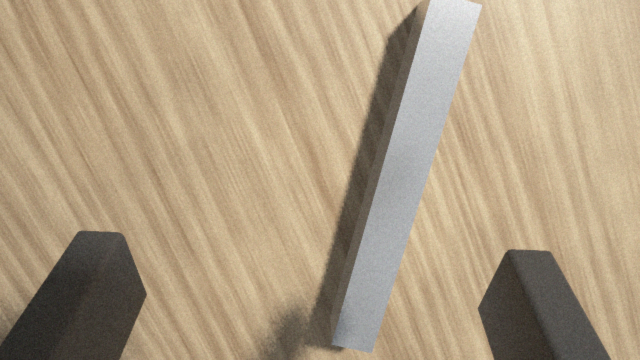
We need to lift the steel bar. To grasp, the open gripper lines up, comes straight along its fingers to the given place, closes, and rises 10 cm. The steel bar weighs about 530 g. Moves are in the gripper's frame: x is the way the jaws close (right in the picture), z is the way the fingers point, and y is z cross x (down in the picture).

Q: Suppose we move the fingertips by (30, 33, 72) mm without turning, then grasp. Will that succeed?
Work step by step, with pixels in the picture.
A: Open fingertips: (289, 186) and (484, 195)
Their height above the table: 15 mm
Way in: clear.
The fingers overlap it by 14 mm from their tips.
Width at the pads: 23 mm
Once gripped, the pads press on it head-on.
Weight: about 530 g
Center of mass: (394, 185)
The pads can hold that.
Answer: Yes

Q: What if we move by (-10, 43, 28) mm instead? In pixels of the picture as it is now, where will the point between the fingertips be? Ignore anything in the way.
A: (284, 284)
